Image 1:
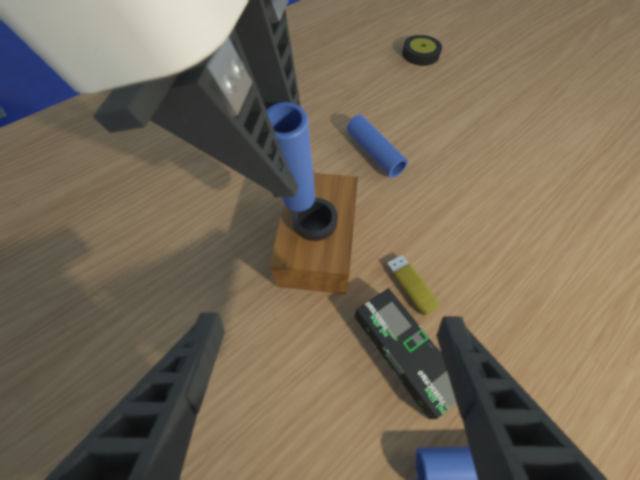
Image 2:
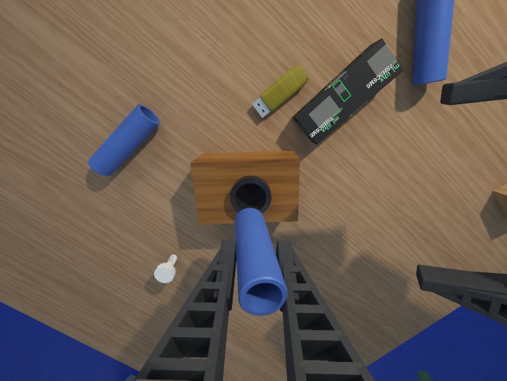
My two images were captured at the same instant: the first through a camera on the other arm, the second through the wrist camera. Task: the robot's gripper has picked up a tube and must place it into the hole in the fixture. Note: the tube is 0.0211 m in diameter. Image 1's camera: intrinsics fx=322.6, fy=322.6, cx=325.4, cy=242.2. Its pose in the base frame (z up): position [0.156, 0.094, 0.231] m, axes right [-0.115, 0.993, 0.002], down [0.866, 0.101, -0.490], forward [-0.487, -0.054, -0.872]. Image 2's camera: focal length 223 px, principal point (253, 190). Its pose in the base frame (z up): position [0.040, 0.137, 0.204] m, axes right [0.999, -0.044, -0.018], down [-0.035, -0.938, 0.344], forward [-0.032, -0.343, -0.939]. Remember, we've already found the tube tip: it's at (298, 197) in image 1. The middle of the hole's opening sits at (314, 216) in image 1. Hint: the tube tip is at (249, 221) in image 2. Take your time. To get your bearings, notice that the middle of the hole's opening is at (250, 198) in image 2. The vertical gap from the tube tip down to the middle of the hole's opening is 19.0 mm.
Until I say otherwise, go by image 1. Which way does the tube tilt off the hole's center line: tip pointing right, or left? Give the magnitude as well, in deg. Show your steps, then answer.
Tip at (298, 197)
50 mm back along its center line: (289, 146)
If it were straight, that would be at (291, 137)
The difference has a component of 2.9 px left
At about 1.97 px/mm, that's 2.9 / 1.97 = 1.5 mm
Its back end leans asin(1.5 / 50) = 2° that way, so its tip points right
Answer: 2° right
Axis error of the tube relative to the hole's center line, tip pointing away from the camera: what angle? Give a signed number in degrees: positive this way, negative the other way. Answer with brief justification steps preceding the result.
Tip at (298, 197)
50 mm back along its center line: (289, 146)
If it were straight, that would be at (291, 137)
The difference has a component of 8.3 px towards the camera
At about 1.41 px/mm, that's 8.3 / 1.41 = 5.9 mm
Its back end leans asin(5.9 / 50) = 7° that way, so its tip points away from the camera
Answer: 7
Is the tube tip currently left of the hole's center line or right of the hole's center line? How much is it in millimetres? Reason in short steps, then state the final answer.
Tip at (298, 197), hole at (314, 216)
Gap along the axis ≈ 19.0 mm
Pushed straight in, it lands at (300, 213)
Its miss has a component of 13.9 px left
Scale that way ≈ 1.44 px/mm
Offset = 13.9 / 1.44 = 9.7 mm
Answer: 9.7 mm left
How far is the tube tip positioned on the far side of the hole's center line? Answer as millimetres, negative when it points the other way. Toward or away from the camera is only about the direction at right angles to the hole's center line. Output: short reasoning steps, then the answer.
Image 1: tip at (298, 197), hole at (314, 216)
Image 2: tip at (249, 221), hole at (250, 198)
Let g be the gap along the axis, d the offset away from image 1's camera, and s the offset to the right in image 1
s ≈ -9.7 mm
In image 1 it looks 12.7 mm out along the axis: 0.56 g + 0.83 d + 0.03 s = 12.7
In image 2 it looks 0.4 mm across the axis (right is positive): -0.94 d - 0.33 s = 0.4
Solving: g = 18.8 mm, d = 3.0 mm
Answer: 3.0
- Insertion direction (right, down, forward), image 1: [0.00, 0.49, 0.87]
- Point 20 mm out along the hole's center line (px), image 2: (249, 209)
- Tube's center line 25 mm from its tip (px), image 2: (253, 240)
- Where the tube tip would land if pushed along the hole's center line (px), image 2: (250, 210)
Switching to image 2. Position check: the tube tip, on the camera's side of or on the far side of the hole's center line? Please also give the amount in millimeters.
10.1 mm to the far side
